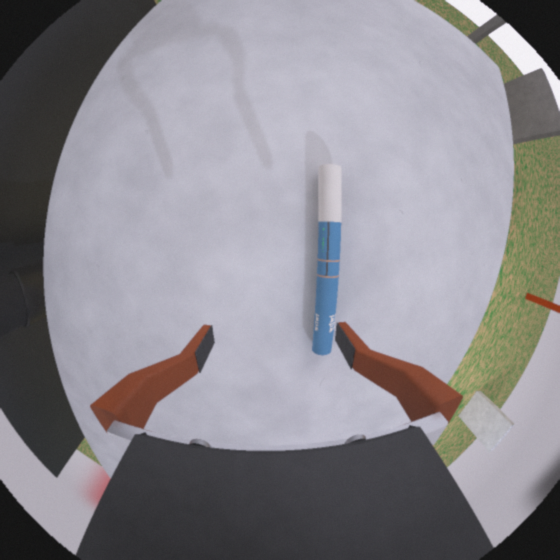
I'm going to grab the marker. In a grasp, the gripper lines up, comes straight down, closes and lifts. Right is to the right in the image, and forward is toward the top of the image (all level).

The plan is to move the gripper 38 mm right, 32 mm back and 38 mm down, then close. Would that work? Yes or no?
No

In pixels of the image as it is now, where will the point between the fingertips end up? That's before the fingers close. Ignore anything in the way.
[324, 345]

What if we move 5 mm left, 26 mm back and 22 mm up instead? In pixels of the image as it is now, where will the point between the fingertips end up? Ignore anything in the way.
[265, 397]

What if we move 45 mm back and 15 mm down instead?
[275, 380]

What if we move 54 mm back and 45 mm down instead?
[274, 365]

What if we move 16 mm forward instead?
[274, 306]
